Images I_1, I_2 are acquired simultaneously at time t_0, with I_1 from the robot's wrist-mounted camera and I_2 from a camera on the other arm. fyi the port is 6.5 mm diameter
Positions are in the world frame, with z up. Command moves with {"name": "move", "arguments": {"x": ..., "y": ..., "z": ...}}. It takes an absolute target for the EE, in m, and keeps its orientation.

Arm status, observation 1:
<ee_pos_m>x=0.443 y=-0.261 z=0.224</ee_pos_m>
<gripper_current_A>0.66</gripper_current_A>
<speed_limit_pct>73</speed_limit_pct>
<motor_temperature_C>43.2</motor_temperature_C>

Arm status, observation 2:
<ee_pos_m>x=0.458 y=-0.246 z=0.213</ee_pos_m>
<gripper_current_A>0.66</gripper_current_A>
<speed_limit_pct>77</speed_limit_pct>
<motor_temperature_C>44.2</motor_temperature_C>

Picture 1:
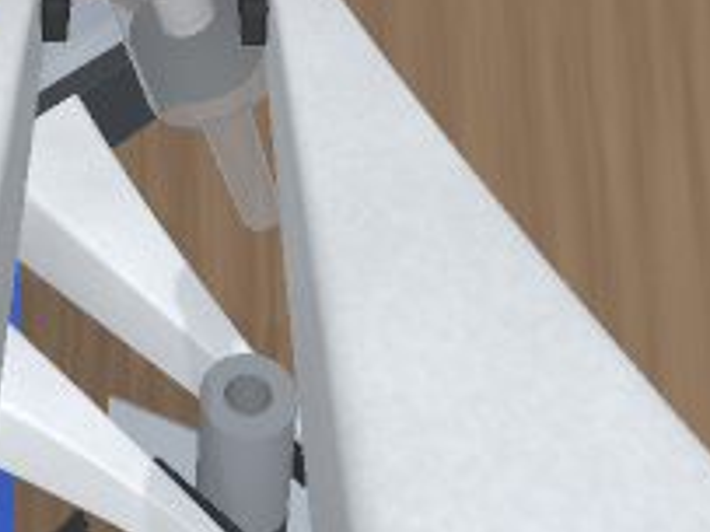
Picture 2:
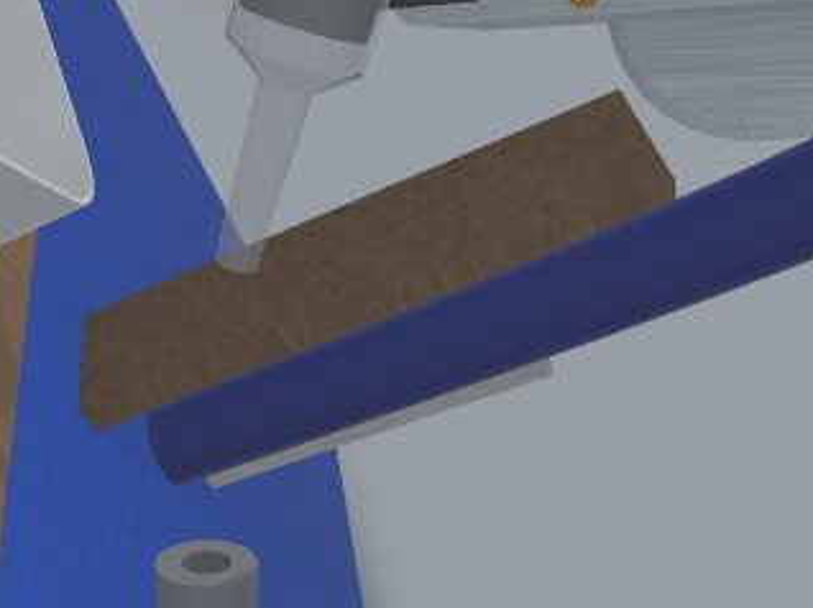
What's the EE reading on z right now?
0.213
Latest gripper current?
0.66 A
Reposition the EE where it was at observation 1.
{"name": "move", "arguments": {"x": 0.443, "y": -0.261, "z": 0.224}}
